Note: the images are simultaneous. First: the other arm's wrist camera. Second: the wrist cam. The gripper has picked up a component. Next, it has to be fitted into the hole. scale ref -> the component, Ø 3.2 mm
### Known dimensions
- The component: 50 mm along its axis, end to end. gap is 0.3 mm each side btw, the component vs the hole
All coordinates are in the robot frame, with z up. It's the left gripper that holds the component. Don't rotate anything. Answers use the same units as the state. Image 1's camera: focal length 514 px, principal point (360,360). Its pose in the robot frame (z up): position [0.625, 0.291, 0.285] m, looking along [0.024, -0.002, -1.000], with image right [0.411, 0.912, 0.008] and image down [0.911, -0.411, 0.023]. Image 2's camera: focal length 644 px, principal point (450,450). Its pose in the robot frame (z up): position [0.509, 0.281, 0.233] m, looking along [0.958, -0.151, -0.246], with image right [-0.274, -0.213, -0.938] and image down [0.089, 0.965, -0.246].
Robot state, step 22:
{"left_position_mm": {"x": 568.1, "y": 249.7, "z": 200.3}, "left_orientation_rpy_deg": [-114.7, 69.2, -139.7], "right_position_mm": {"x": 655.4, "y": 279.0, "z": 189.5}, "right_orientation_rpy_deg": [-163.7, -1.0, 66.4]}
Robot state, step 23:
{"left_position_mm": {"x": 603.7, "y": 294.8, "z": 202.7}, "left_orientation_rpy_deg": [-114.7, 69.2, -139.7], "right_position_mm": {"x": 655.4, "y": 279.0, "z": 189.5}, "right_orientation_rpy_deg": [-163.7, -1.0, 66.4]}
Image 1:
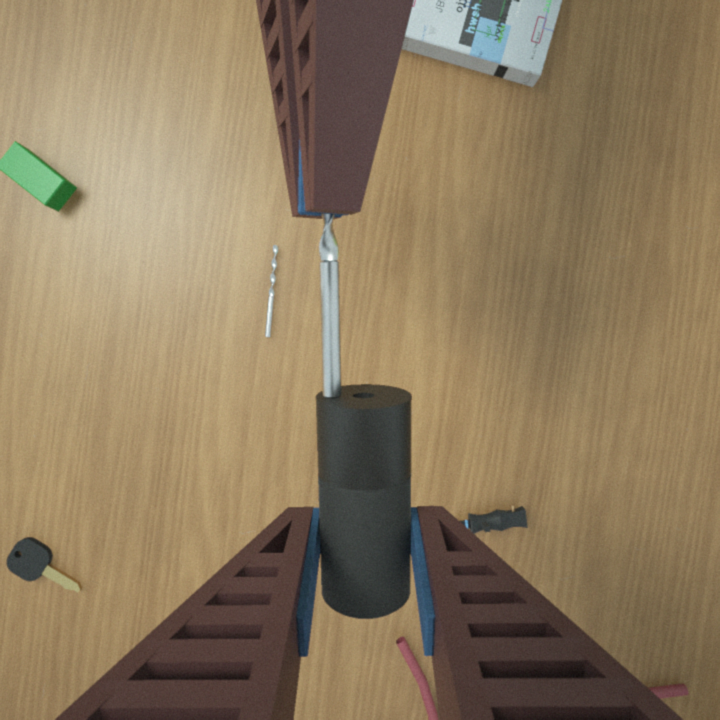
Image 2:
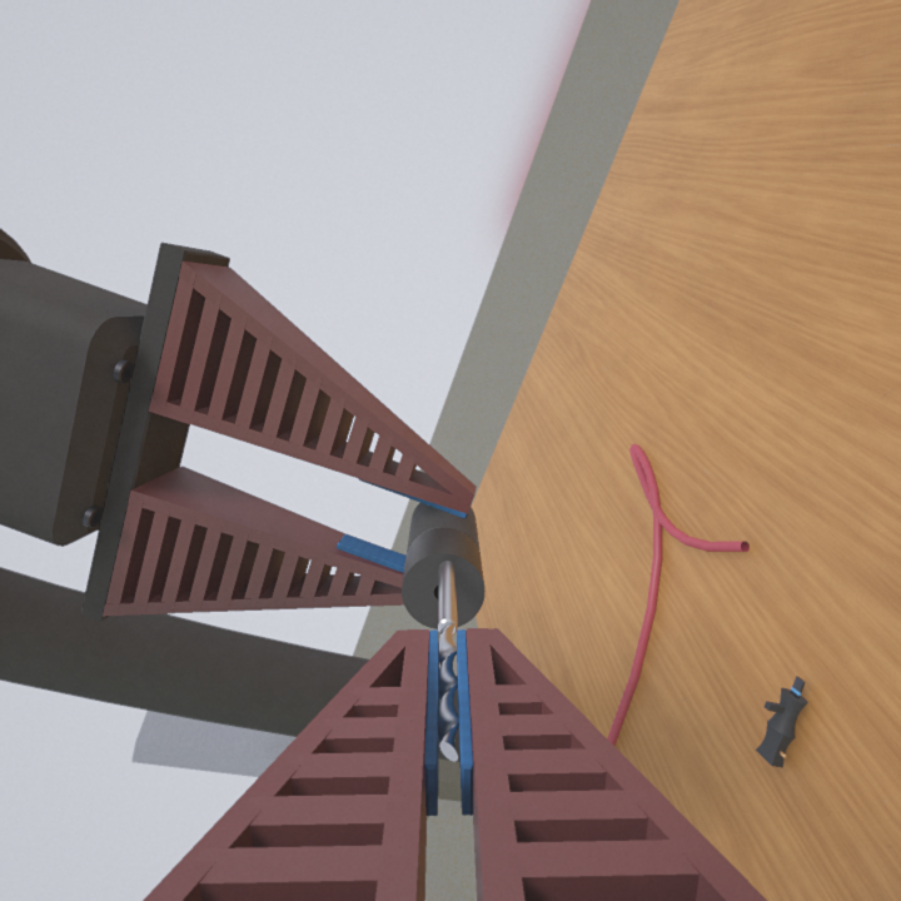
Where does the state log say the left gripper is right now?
{"x": 603.7, "y": 294.8, "z": 202.7}

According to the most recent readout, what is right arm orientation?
[-163.7, -1.0, 66.4]
